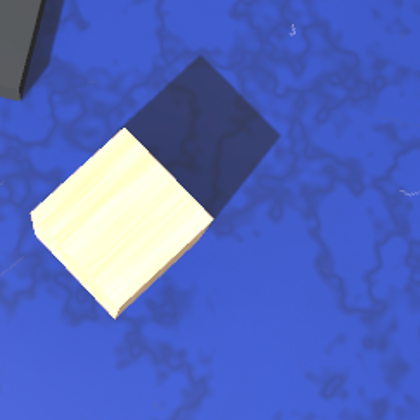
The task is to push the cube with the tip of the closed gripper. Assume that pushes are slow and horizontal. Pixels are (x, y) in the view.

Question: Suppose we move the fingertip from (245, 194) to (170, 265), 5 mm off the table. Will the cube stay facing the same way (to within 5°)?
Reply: No
